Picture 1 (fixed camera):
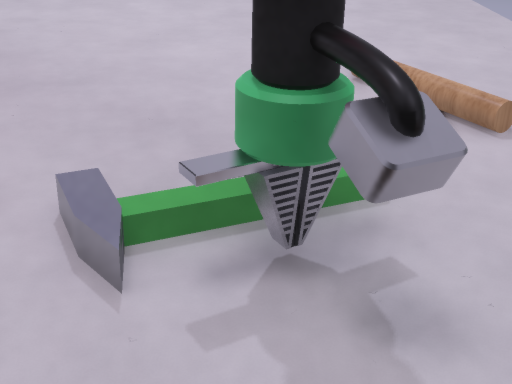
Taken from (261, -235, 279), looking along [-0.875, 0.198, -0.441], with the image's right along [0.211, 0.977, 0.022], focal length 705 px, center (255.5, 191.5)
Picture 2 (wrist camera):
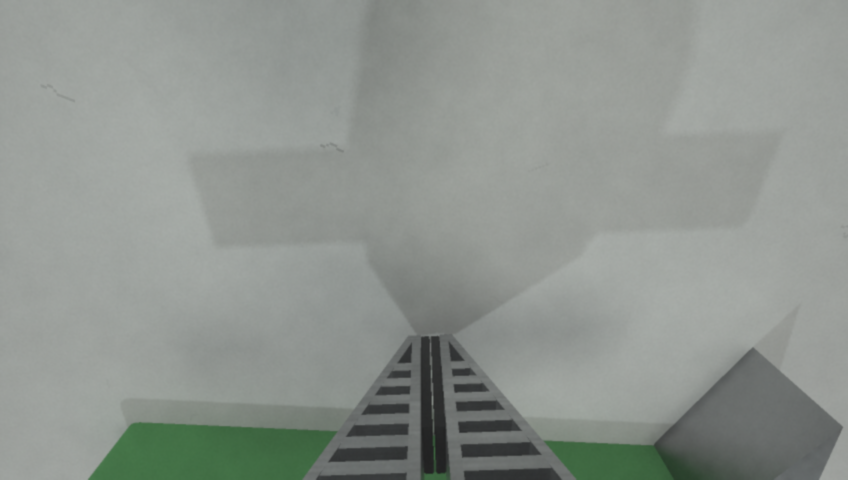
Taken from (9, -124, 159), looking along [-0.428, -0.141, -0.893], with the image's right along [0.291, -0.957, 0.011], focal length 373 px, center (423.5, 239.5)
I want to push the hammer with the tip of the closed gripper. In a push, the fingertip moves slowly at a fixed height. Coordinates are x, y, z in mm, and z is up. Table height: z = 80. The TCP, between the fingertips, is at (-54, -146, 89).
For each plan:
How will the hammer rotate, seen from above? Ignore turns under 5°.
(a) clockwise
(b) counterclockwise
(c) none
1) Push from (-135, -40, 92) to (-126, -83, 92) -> c
